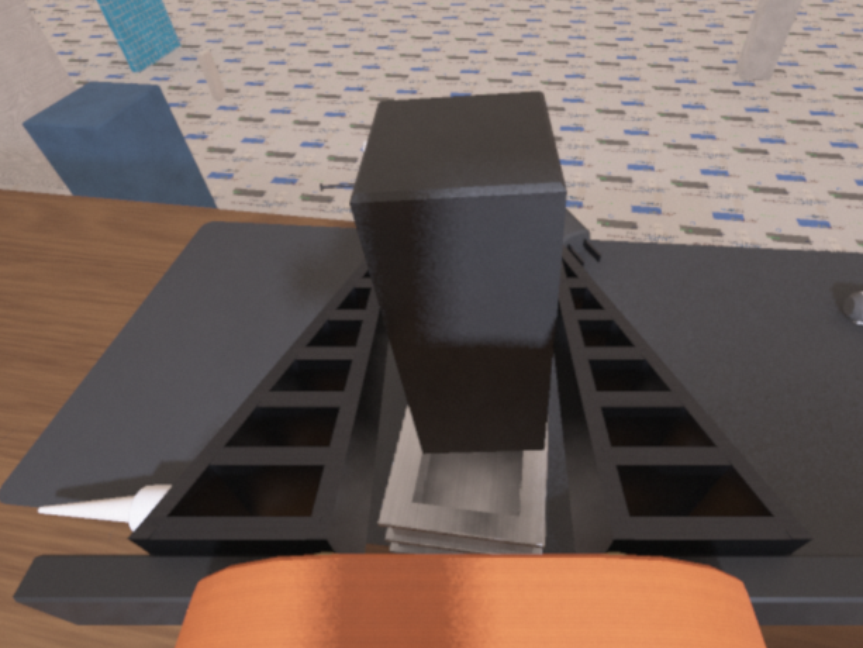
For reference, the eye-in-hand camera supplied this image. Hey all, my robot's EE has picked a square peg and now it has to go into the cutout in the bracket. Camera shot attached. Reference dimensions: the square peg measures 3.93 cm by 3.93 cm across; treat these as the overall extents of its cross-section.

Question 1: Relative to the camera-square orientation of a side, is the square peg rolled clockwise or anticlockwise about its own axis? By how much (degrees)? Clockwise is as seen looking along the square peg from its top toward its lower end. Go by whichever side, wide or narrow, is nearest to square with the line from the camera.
clockwise, 3.6°

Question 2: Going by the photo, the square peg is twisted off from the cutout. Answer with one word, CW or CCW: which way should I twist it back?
CW

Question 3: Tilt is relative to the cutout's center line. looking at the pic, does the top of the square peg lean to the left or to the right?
left

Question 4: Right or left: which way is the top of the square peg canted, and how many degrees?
Left, 2.3 degrees

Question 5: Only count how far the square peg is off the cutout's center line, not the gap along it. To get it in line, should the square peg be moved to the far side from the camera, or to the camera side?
To the camera side, 2.3 mm.

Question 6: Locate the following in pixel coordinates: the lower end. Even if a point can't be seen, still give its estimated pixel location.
[482, 399]

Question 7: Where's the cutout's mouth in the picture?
[472, 456]

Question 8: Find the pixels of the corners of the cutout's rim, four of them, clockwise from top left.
[431, 406], [525, 416], [519, 516], [411, 502]

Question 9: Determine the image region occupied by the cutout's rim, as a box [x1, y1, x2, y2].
[411, 406, 525, 516]

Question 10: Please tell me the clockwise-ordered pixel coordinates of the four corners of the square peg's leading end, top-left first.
[432, 358], [530, 354], [540, 448], [426, 452]

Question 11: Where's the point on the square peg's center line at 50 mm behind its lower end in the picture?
[473, 304]

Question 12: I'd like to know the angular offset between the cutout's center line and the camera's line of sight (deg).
25.0°

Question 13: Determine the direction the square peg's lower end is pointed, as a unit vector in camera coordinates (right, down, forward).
[0.07, 0.71, 0.70]

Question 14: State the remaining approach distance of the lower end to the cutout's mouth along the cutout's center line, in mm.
39.1 mm

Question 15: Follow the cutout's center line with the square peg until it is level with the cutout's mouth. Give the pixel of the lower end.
[483, 451]

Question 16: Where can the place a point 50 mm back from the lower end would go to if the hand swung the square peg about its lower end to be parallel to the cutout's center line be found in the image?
[480, 304]
